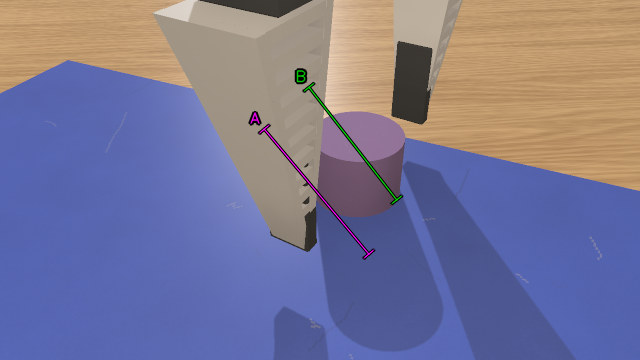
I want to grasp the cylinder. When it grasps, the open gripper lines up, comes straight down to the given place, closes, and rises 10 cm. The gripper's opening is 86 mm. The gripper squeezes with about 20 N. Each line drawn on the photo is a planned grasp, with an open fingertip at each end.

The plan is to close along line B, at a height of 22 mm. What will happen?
It's held firmly, and lifts cleanly.
